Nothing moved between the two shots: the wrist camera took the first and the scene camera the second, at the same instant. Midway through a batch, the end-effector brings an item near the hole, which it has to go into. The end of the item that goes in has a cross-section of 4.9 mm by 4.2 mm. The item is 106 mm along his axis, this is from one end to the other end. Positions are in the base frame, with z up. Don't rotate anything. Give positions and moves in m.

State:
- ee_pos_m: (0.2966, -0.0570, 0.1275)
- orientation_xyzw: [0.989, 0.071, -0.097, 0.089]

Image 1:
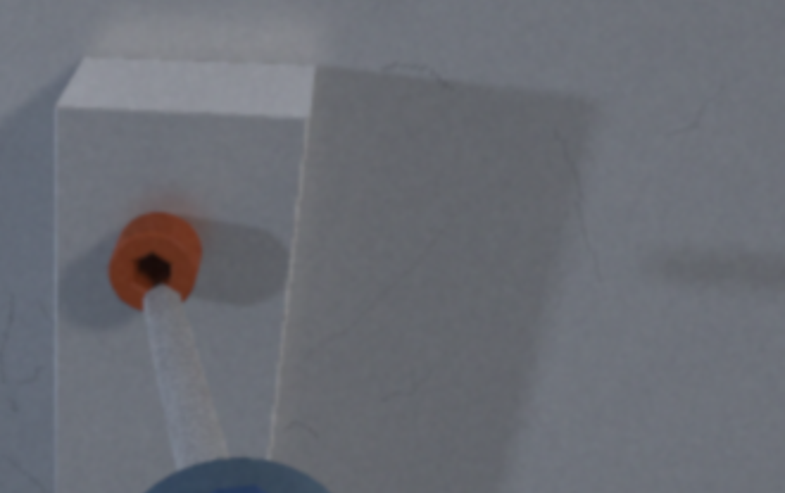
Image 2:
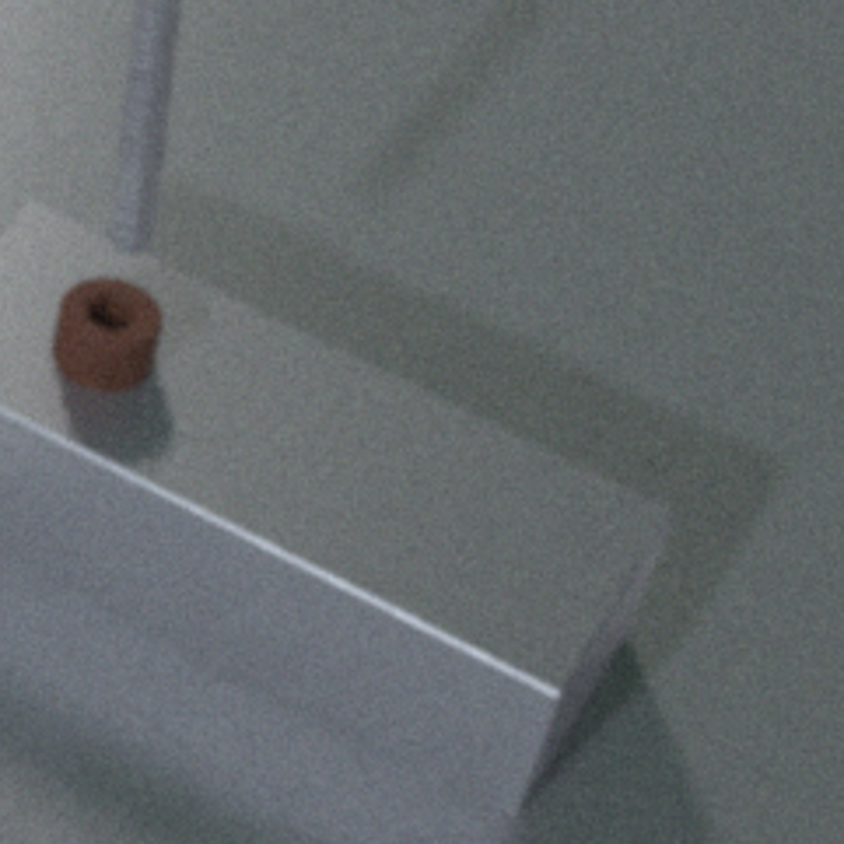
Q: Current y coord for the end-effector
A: -0.0570 m
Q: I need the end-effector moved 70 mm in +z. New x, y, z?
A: (0.2966, -0.0570, 0.1975)
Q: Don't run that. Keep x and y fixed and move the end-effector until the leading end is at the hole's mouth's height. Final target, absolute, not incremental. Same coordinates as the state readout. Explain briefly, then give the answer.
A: Now at (0.2966, -0.0570, 0.1275)
Move by (0.0000, 0.0000, -0.0080)
x: 0.2966 + 0.0000 = 0.2966
y: -0.0570 + 0.0000 = -0.0570
z: 0.1275 - 0.0080 = 0.1195
Answer: (0.2966, -0.0570, 0.1195)
